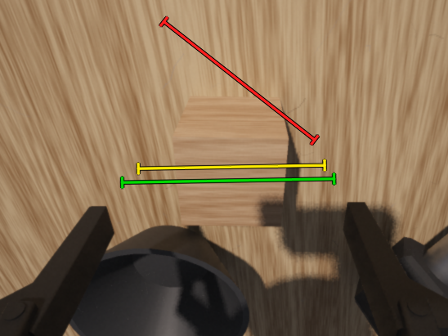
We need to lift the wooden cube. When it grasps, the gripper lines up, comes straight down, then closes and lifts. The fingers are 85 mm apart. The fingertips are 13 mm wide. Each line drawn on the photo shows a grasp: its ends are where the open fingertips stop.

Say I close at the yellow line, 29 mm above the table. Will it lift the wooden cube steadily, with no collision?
Yes
